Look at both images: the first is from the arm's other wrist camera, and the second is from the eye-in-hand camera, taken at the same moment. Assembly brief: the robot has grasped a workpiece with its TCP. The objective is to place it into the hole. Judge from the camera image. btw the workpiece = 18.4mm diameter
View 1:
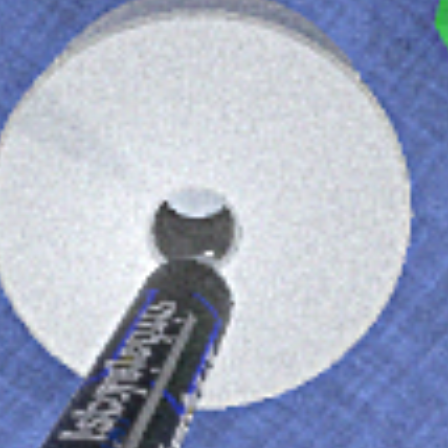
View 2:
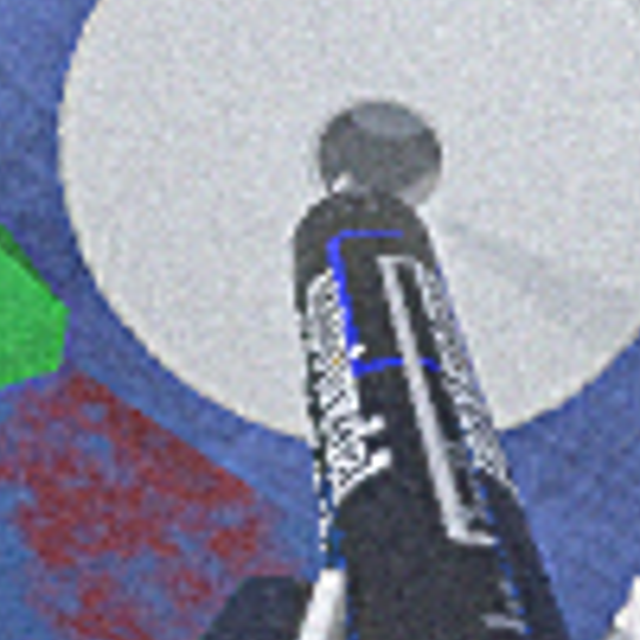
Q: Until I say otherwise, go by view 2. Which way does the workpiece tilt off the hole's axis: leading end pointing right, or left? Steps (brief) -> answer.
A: Leading end at [346, 181]
50 mm back along its center line: [376, 323]
If it were straight, that would be at [312, 326]
The difference has a component of 61.9 px right
At about 8.63 px/mm, that's 61.9 / 8.63 = 7.2 mm
Its rear end leans asin(7.2 / 50) = 8° that way, so its leading end points left
Answer: left
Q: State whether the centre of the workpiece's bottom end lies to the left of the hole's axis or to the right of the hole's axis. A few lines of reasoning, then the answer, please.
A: Leading end at [346, 181], hole at [379, 164]
Gap along the axis ≈ 11.3 mm
Pushed straight in, it lands at [352, 156]
Its miss has a component of 27.8 px left
Scale that way ≈ 6.64 px/mm
Offset = 27.8 / 6.64 = 4.2 mm
Answer: left
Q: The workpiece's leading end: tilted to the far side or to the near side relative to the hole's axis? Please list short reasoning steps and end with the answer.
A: Leading end at [346, 181]
50 mm back along its center line: [376, 323]
If it were straight, that would be at [312, 326]
The difference has a component of 14.8 px to the near side
At about 7.47 px/mm, that's 14.8 / 7.47 = 2.0 mm
Its rear end leans asin(2.0 / 50) = 2° that way, so its leading end points to the far side
Answer: far side
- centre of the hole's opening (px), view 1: [193, 232]
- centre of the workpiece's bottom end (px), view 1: [209, 254]
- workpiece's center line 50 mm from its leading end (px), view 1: [163, 349]
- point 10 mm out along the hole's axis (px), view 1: [191, 246]
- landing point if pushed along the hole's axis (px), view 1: [210, 237]
